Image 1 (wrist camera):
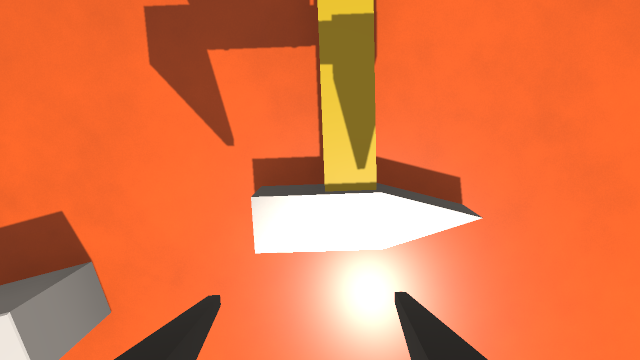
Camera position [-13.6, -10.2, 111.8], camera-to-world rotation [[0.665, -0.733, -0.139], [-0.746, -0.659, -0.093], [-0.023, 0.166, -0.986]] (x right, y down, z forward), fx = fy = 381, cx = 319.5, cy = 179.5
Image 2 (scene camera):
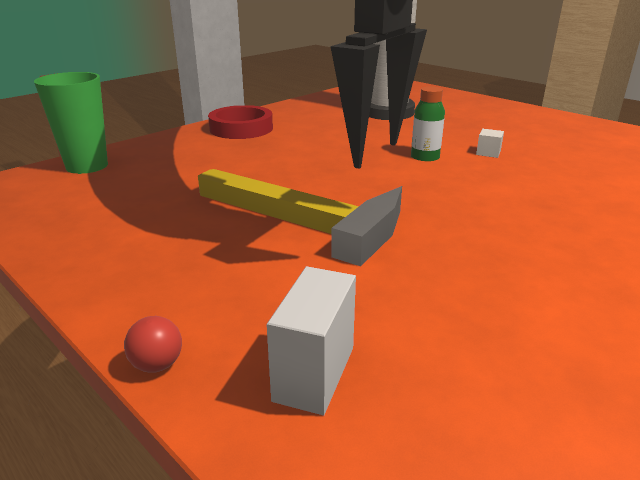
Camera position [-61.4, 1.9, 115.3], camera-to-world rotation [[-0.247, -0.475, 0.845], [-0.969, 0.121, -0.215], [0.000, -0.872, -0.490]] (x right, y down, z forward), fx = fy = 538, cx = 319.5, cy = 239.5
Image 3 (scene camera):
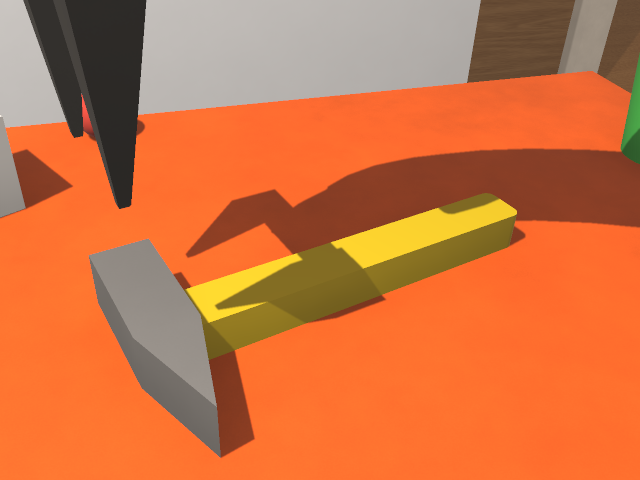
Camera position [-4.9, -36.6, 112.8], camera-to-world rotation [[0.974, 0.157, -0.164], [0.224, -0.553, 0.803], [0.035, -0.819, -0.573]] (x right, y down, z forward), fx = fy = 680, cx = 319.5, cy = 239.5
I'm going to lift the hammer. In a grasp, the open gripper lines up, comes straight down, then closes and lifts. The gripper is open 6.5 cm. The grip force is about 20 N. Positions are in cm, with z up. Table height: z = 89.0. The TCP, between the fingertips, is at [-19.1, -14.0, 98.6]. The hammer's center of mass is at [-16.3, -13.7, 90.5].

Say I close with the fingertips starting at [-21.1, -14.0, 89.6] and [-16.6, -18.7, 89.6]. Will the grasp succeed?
No
